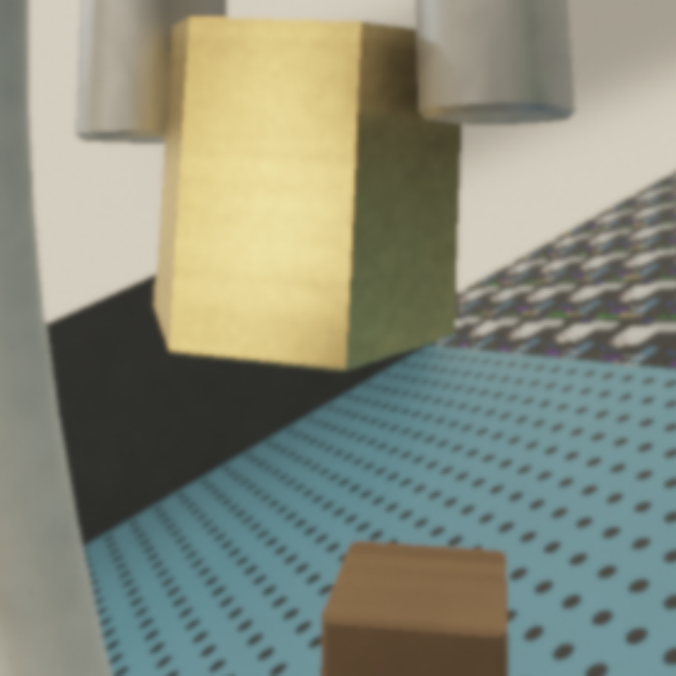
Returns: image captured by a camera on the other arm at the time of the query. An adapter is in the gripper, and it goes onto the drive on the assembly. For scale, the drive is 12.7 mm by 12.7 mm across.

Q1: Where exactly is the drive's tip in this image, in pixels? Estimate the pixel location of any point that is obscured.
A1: x=420, y=583

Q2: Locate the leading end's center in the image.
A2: x=299, y=322

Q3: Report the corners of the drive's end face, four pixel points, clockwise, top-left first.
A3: x=351, y=540, x=506, y=550, x=506, y=638, x=318, y=622

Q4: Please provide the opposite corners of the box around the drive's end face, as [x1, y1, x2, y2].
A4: [318, 540, 506, 638]

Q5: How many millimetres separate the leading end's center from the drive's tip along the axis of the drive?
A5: 17.5 mm

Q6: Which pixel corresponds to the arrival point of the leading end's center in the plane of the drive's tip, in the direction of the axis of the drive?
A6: x=296, y=546

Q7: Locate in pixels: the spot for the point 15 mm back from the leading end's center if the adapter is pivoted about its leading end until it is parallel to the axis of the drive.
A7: x=301, y=143

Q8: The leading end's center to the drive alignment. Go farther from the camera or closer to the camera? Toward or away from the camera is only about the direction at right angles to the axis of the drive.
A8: Closer

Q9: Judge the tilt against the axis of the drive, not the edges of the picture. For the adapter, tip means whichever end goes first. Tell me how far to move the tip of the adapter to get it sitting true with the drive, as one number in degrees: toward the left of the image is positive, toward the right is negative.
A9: -2°

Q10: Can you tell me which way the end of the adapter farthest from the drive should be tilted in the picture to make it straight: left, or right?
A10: Left

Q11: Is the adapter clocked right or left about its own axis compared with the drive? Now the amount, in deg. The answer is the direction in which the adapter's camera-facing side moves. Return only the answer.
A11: 2° left

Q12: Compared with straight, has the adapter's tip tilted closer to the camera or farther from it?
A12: Farther from the camera.

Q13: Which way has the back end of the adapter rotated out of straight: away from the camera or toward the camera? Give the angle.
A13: Toward the camera, 4°
